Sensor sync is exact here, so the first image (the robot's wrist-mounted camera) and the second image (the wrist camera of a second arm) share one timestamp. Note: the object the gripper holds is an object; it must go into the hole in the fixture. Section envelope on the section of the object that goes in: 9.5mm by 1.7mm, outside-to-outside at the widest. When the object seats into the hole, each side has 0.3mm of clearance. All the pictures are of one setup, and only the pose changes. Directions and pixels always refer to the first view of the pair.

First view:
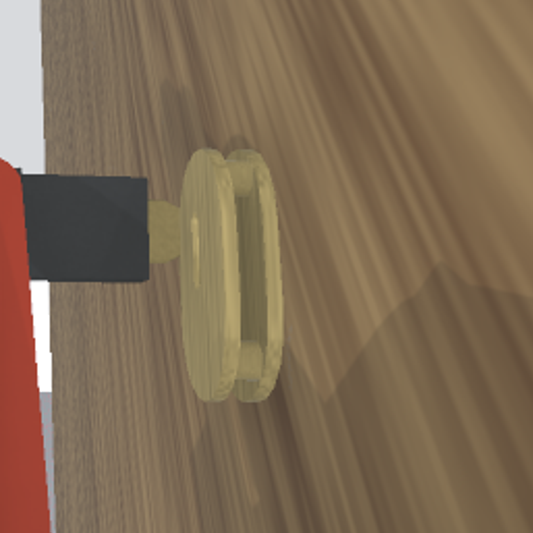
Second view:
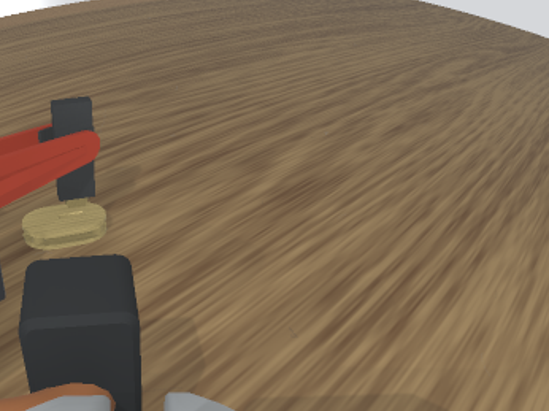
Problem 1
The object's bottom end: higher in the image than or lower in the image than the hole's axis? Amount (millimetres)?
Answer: 2.7 mm higher
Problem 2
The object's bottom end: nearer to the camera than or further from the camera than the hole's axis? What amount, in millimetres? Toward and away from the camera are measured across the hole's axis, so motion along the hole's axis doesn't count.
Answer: 3.9 mm further
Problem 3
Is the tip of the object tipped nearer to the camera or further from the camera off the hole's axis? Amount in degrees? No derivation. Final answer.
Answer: 3° further

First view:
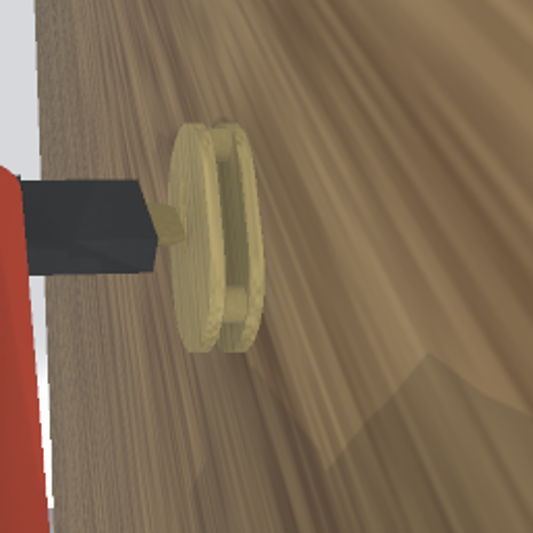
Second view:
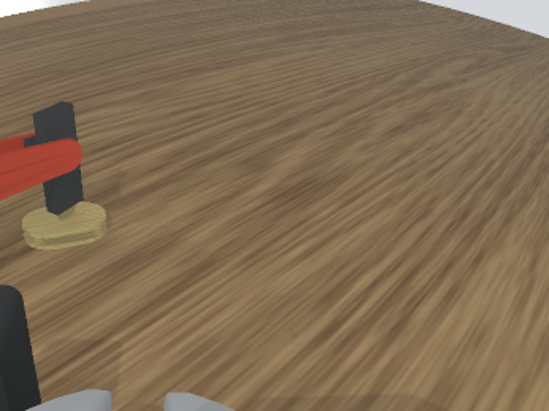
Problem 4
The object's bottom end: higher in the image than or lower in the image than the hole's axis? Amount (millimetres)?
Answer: 0.9 mm lower
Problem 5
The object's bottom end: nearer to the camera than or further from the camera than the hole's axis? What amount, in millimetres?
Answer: 4.3 mm nearer
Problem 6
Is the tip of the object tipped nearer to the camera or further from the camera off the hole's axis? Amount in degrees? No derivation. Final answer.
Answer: 4° further

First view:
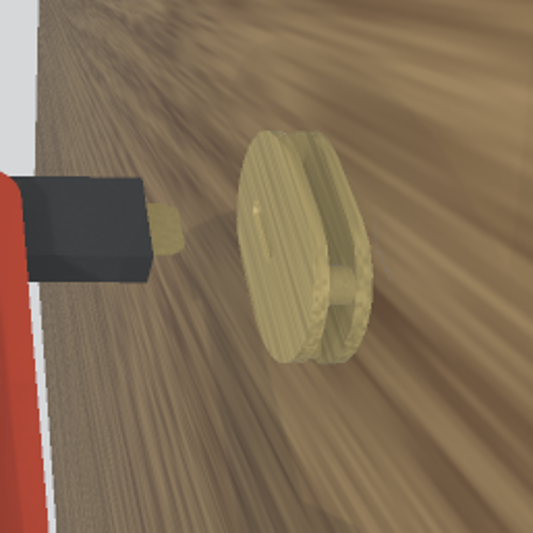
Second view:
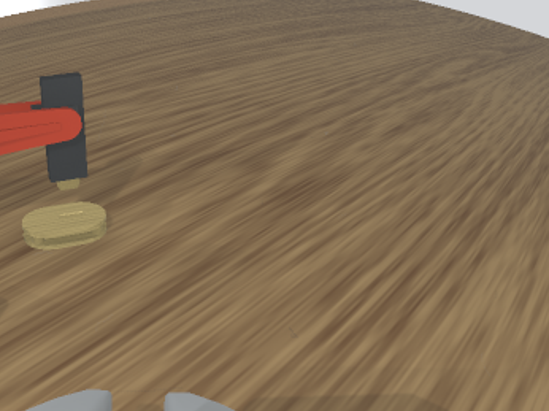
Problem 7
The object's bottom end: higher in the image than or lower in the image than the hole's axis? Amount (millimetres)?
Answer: 0.0 mm
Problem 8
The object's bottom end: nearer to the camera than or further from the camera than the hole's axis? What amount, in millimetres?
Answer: 0.0 mm
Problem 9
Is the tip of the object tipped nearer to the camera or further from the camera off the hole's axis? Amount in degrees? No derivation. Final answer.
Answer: 0°

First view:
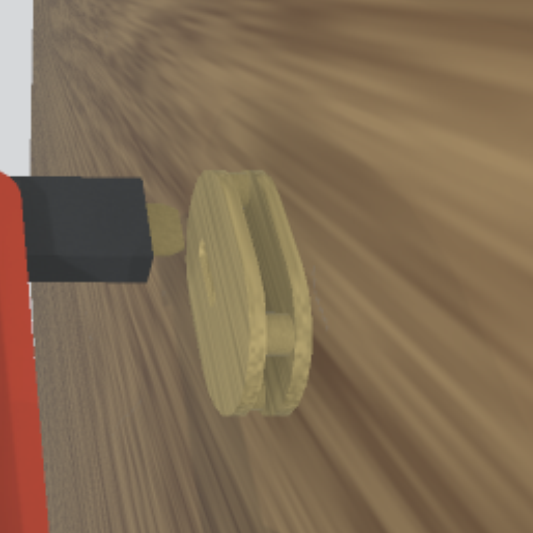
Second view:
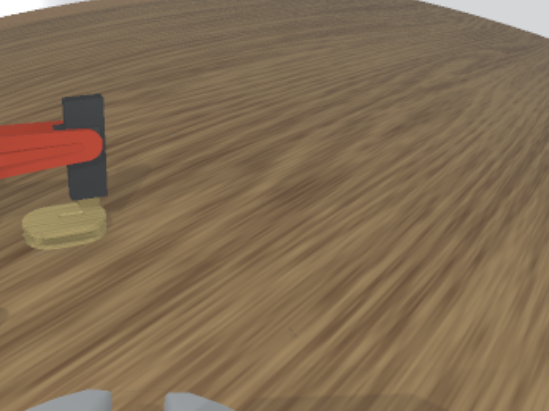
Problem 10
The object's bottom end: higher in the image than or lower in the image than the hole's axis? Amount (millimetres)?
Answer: 6.2 mm higher
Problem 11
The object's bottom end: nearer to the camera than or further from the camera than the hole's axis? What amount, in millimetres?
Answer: 4.5 mm further
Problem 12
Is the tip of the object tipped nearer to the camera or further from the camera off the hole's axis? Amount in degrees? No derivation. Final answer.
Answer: 0°

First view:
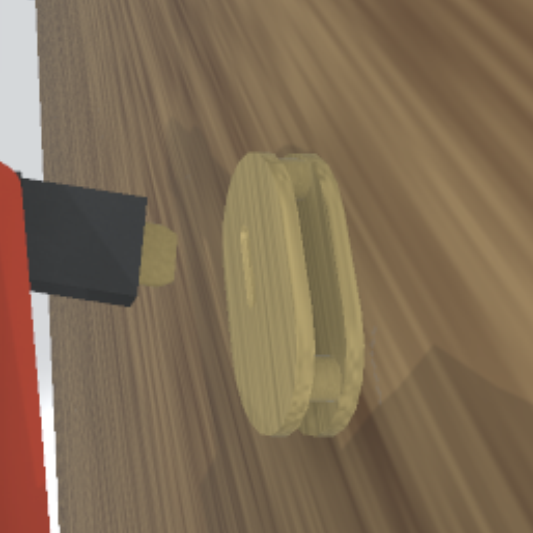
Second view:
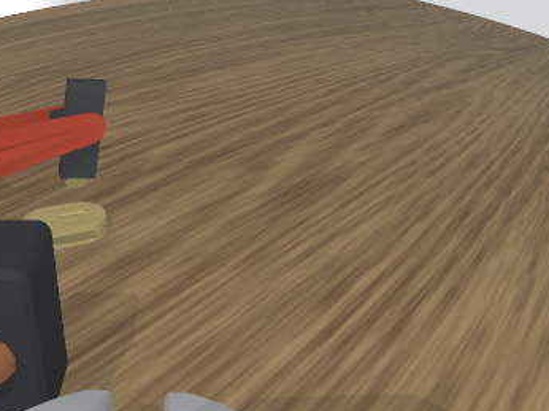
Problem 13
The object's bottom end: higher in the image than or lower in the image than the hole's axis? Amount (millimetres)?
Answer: 1.0 mm higher
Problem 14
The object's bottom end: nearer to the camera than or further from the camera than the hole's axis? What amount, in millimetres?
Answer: 12.7 mm further
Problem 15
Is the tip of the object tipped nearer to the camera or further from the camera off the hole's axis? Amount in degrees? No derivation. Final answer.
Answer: 2° nearer
